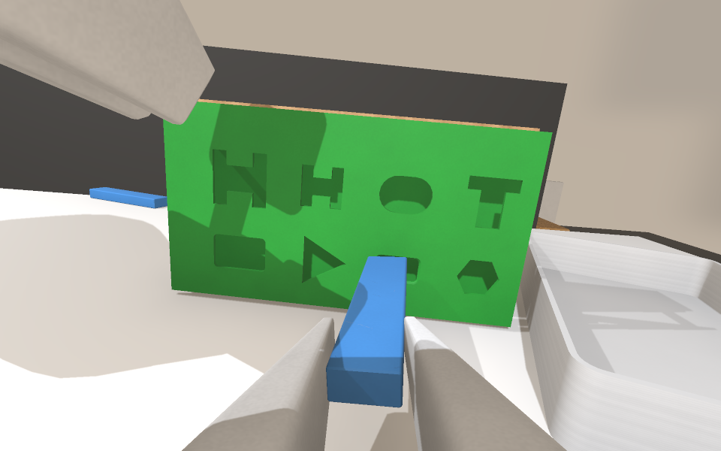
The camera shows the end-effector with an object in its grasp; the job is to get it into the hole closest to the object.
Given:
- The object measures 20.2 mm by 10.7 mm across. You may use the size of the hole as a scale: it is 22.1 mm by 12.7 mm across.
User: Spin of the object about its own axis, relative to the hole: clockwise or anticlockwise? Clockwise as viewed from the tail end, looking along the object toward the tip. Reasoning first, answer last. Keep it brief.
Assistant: Across its tip, its midline runs from [368, 265] to [405, 266]
Matched to the hole, that would run from [368, 263] to [405, 268]
So it's rolled about 6° anticlockwise
Answer: anticlockwise
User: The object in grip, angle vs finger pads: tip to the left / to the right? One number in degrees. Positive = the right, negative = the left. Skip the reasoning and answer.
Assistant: 7
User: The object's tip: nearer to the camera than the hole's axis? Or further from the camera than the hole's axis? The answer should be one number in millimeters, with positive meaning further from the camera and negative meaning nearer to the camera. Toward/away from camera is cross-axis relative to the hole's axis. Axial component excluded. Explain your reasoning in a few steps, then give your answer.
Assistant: Tip at [387, 266], hole at [396, 269]
Gap along the axis ≈ 2.3 mm
Pushed straight in, it lands at [387, 264]
Its miss has a component of 5.5 px nearer to the camera
Scale that way ≈ 1.8 px/mm
Offset = 5.5 / 1.8 = 3.1 mm
Answer: -3.1
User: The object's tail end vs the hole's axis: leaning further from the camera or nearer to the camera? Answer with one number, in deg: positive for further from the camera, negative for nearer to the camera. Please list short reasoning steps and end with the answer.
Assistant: If it were straight, the object would be seen about 20° from end-on
It's seen about 20° from end-on
Its tail end leans 20 - 20 = 0°
Answer: 0
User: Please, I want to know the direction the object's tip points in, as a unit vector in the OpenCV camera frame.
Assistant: [0.14, -0.23, 0.96]
